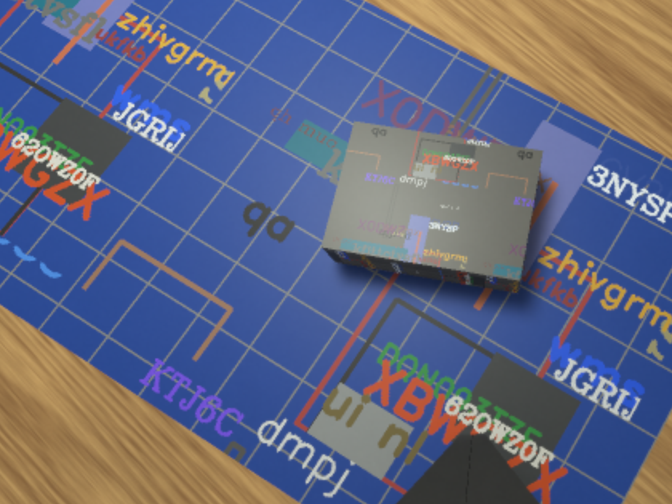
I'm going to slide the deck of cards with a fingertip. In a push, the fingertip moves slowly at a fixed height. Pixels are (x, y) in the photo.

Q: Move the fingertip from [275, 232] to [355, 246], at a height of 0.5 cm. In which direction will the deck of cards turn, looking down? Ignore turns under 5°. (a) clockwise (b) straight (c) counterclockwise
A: c
